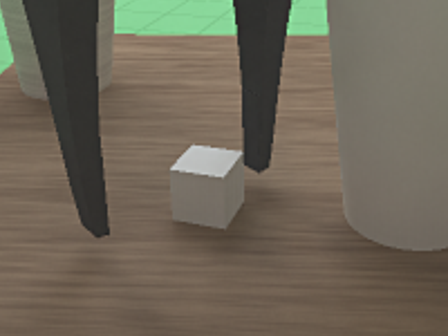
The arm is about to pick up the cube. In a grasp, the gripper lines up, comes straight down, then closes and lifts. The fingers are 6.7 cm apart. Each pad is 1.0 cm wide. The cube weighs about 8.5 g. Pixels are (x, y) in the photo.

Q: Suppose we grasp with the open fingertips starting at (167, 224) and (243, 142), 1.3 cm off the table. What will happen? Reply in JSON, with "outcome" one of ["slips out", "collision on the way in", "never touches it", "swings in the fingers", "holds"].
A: {"outcome": "holds"}
